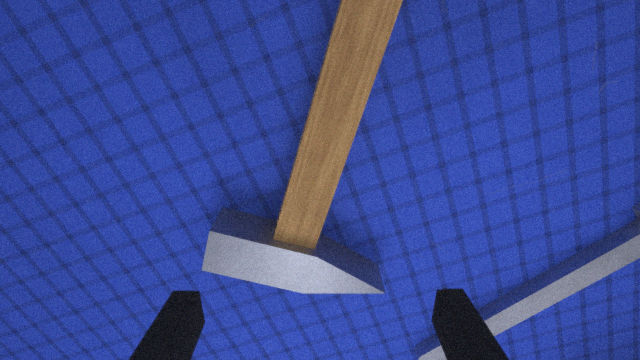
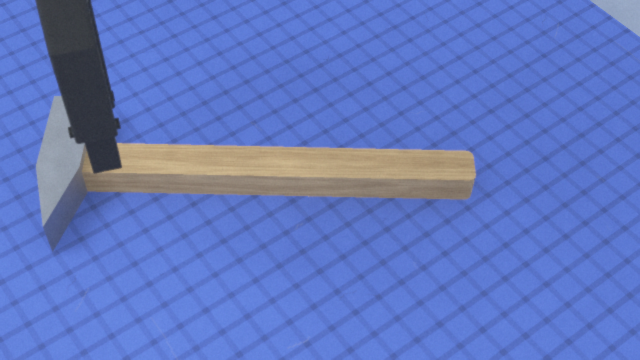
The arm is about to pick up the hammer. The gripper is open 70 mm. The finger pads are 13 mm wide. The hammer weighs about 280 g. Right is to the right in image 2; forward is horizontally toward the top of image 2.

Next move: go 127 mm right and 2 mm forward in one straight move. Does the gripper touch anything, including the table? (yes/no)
no
